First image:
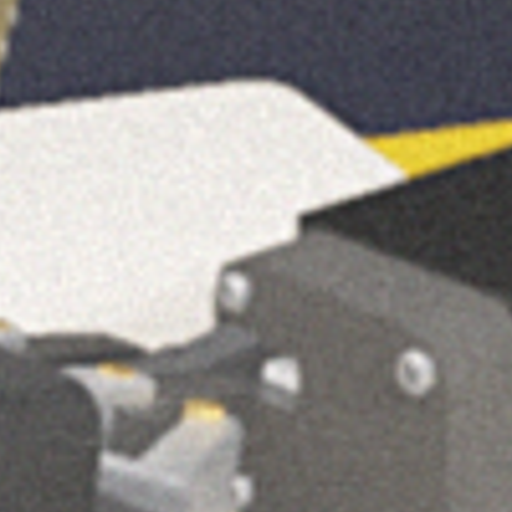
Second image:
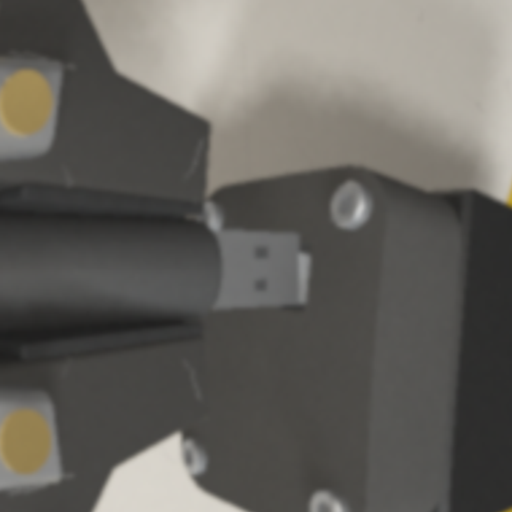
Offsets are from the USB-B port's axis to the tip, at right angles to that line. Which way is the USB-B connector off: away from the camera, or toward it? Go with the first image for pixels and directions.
toward
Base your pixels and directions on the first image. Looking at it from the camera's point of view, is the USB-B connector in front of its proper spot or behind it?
front
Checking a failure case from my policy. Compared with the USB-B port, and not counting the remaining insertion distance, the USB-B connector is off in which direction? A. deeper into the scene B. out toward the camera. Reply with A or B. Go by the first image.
B
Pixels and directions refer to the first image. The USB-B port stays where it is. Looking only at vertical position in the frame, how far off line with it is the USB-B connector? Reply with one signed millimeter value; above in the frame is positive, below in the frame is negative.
+5.2 mm
